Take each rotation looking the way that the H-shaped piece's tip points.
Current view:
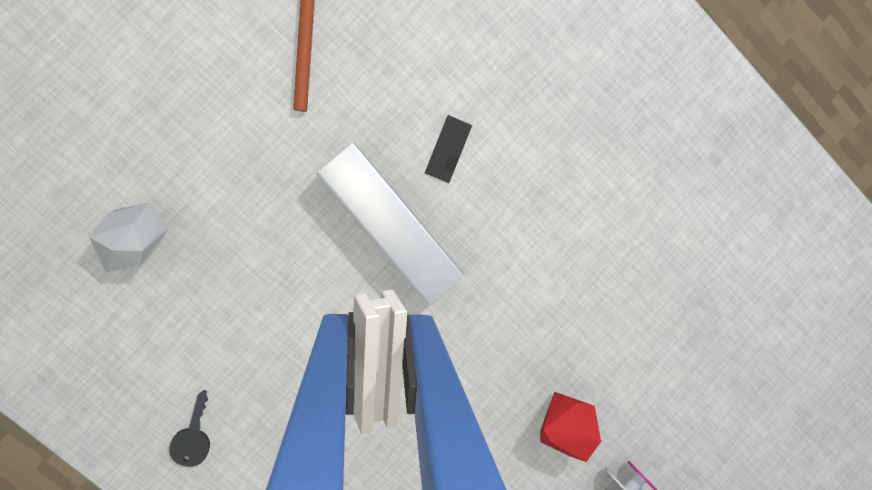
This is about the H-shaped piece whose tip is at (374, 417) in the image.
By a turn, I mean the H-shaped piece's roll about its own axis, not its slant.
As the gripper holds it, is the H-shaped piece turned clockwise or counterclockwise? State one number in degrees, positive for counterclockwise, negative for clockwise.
16

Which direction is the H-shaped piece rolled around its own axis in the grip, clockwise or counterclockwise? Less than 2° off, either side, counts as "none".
Counterclockwise
